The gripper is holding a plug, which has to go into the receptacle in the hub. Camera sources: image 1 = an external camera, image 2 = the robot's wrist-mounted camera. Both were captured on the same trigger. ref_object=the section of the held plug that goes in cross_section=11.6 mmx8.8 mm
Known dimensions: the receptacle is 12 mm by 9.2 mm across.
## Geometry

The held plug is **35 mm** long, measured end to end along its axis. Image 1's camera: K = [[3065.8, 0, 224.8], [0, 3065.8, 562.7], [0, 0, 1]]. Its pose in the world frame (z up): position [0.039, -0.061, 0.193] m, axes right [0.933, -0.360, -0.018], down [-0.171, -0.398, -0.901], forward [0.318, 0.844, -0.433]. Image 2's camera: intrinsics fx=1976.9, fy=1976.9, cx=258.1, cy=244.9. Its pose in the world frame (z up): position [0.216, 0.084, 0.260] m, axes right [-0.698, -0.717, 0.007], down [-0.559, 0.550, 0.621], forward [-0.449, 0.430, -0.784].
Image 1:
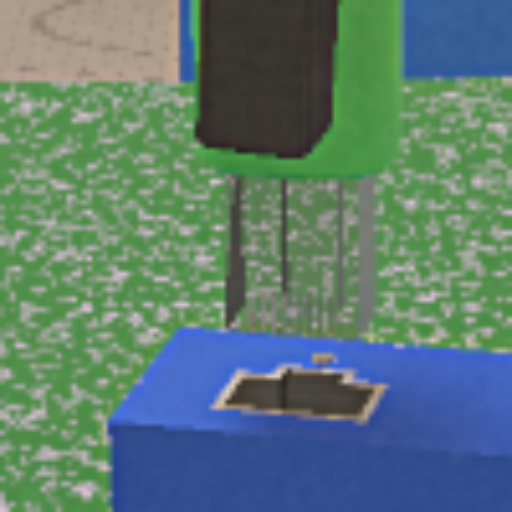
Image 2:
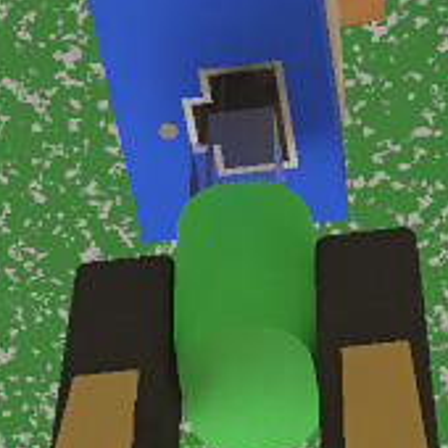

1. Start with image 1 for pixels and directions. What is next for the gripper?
It's lined up and straight, so guide it straight in.
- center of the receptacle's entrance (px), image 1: [300, 396]
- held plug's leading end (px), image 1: [301, 324]
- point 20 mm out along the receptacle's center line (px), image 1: [298, 175]
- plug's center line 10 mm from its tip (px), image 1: [300, 213]
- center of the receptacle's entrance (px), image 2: [249, 119]
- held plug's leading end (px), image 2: [249, 155]
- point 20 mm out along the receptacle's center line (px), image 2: [249, 237]
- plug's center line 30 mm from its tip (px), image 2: [249, 352]
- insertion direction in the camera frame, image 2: [-0.01, -0.62, 0.78]
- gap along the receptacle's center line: 0.66 cm
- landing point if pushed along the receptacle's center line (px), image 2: [248, 118]
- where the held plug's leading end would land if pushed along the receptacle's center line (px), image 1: [301, 396]
